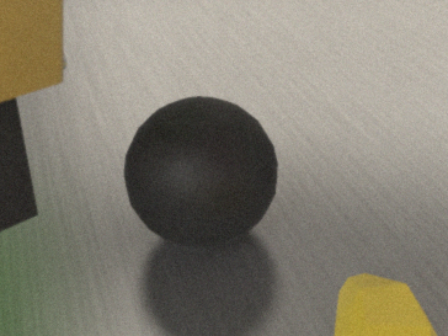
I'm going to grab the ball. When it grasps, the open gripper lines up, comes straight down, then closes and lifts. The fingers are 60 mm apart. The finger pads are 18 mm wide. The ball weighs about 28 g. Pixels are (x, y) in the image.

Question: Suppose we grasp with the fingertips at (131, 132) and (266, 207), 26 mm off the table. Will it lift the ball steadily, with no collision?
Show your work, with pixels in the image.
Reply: Way in: clear.
The fingers overlap it by 19 mm from their tips.
Width at the pads: 43 mm
Once gripped, the pads press on it about 10° from head-on.
Weight: about 28 g
Center of mass: (202, 172), 3 mm horizontally from the middle of where it's gripped
The pads can hold that.
Answer: Yes
